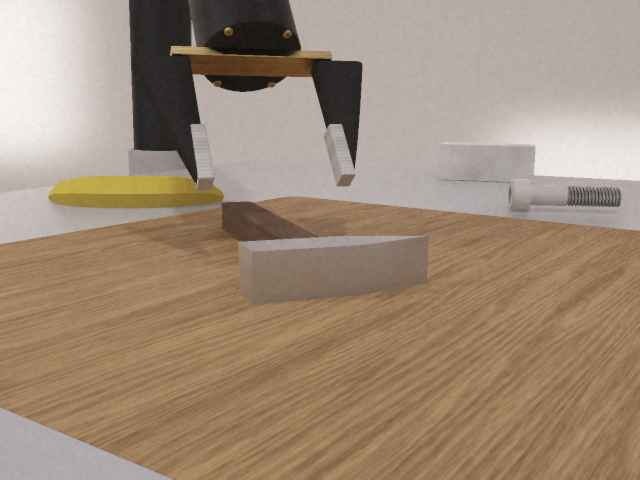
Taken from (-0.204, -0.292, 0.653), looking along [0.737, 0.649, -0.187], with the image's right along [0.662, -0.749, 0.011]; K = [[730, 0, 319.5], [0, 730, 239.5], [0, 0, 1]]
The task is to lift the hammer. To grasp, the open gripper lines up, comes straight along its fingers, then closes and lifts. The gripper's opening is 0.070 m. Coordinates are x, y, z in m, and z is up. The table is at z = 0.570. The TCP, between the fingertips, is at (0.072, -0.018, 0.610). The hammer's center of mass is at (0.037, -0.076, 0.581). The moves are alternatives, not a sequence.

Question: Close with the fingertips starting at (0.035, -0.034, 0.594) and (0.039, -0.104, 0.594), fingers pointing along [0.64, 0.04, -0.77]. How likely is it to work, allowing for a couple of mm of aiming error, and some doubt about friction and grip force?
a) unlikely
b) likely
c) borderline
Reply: a

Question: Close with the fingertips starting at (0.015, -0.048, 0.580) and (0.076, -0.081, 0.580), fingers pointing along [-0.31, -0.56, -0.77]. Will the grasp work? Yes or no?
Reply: Yes

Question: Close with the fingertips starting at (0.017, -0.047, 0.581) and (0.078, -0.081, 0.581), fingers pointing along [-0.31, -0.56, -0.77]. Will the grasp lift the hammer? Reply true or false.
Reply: true
